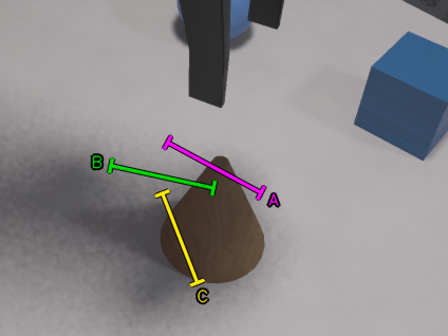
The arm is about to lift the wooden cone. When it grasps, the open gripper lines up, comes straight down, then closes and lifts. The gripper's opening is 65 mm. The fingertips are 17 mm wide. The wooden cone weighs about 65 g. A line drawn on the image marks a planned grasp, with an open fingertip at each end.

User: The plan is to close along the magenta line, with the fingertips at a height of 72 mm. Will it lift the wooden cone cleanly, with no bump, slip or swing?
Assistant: Yes
